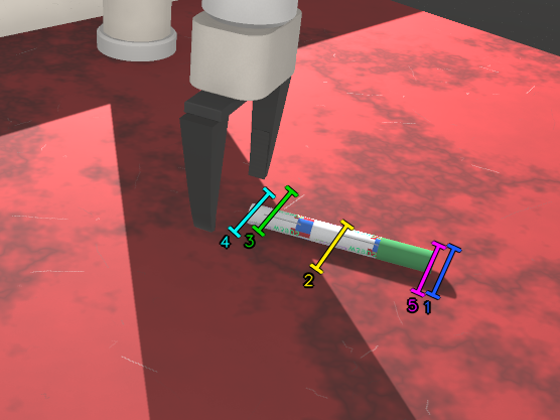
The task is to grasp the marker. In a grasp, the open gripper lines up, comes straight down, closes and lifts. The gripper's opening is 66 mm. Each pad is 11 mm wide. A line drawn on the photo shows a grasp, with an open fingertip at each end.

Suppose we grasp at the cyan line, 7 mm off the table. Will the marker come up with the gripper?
Yes
